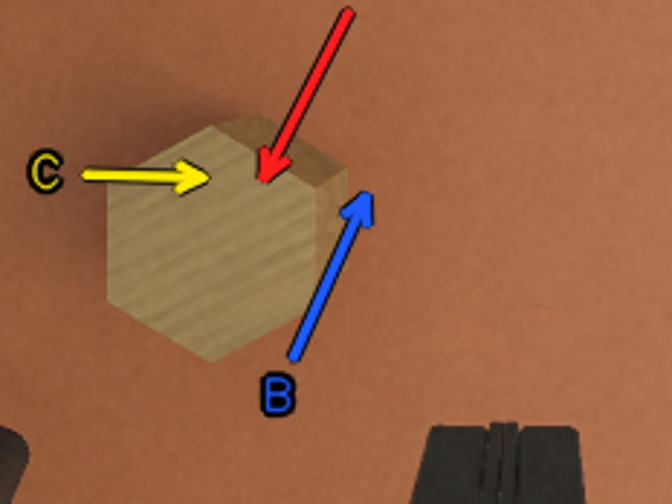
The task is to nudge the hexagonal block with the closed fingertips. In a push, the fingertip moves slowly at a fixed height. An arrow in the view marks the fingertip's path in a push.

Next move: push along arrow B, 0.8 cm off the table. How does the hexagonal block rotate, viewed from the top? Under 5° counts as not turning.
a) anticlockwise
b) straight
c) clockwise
a
